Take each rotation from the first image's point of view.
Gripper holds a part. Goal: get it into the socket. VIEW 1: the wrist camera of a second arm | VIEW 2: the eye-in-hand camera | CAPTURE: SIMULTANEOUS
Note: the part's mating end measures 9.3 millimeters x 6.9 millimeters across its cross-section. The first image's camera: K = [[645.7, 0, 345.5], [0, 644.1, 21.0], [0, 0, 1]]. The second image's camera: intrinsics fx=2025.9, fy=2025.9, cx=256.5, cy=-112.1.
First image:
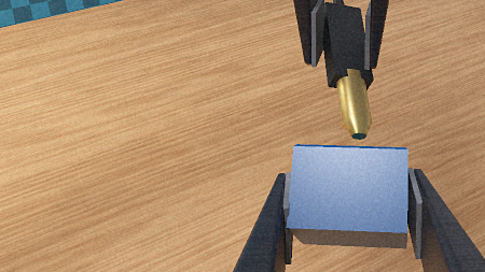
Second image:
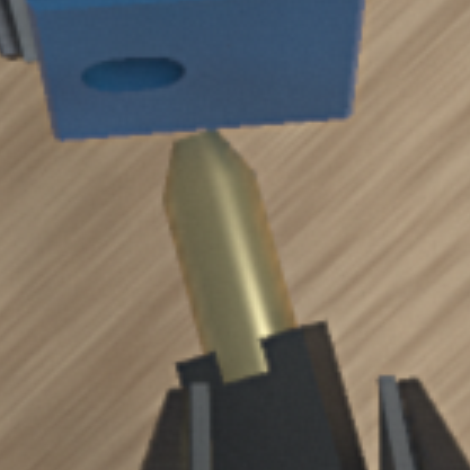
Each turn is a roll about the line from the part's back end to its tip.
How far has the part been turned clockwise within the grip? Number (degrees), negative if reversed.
24
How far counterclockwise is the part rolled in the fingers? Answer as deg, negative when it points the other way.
-24
